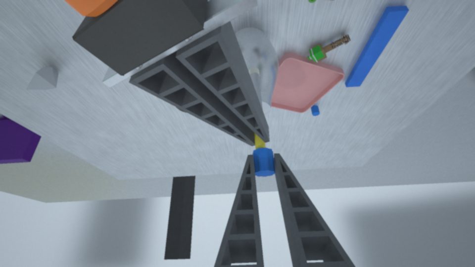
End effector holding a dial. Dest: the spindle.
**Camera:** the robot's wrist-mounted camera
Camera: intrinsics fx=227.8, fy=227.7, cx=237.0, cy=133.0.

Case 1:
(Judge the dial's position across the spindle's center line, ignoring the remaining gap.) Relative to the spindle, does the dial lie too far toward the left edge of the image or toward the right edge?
It lies too far toward the right edge.
